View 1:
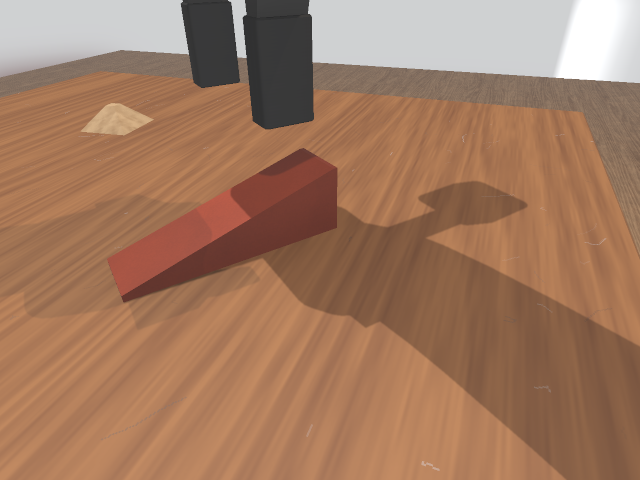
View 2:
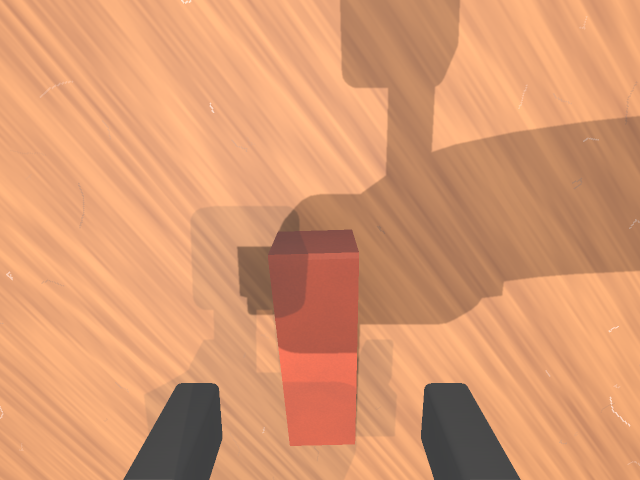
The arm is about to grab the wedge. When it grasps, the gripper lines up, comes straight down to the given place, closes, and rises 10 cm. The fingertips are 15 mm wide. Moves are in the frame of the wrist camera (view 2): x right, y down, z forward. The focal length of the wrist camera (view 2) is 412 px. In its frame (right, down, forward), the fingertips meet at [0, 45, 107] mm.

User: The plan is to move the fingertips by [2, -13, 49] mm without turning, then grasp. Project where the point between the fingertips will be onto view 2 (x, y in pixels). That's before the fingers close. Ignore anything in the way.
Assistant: [327, 324]

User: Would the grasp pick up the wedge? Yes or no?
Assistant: Yes
